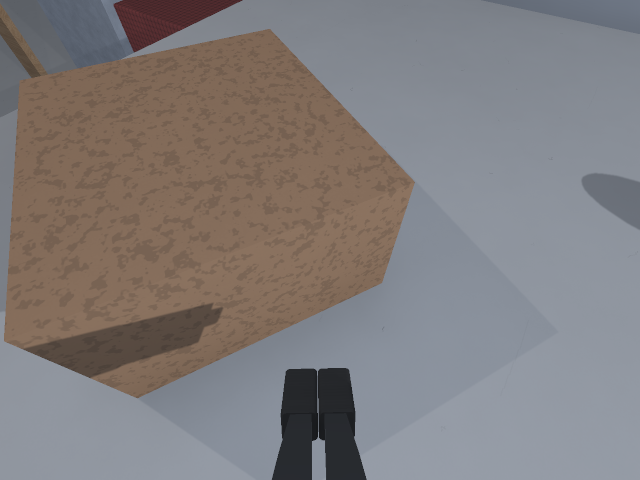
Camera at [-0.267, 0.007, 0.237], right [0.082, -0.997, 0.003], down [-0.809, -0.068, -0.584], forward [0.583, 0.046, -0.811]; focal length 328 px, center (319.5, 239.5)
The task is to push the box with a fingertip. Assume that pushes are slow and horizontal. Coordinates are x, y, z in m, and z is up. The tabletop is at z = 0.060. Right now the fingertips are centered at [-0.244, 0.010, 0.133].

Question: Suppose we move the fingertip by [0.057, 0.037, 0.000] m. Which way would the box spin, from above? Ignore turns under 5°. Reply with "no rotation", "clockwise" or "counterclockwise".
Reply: no rotation

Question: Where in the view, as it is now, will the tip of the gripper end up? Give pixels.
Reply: [238, 223]

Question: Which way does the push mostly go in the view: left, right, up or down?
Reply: up

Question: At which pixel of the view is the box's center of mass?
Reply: [212, 188]

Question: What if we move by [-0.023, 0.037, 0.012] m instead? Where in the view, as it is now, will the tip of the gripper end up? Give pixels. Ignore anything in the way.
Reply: [150, 459]

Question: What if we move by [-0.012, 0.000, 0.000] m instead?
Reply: [313, 425]

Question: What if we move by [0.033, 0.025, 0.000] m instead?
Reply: [257, 277]

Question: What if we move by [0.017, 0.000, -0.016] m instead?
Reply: [321, 341]
